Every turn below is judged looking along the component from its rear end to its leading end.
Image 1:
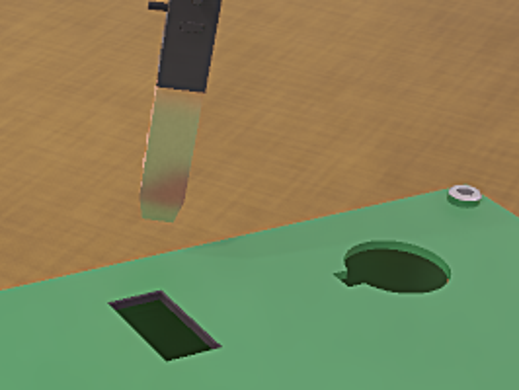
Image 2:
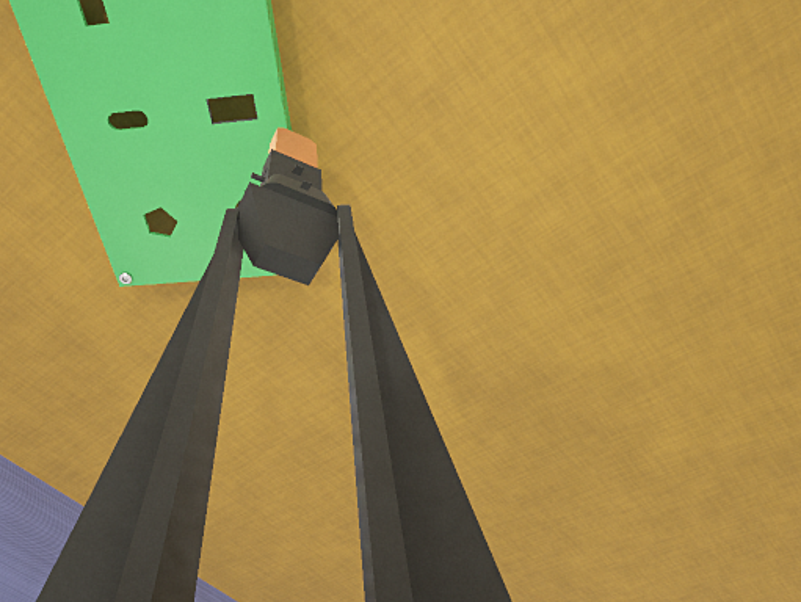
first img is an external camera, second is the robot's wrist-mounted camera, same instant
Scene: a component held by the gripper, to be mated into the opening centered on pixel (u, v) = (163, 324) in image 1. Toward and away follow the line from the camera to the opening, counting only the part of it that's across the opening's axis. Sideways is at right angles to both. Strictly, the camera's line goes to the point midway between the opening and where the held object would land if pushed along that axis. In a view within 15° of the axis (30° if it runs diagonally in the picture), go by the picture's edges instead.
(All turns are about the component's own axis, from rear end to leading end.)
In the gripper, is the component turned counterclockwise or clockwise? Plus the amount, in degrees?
27.3 degrees clockwise
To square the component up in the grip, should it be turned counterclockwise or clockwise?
counterclockwise
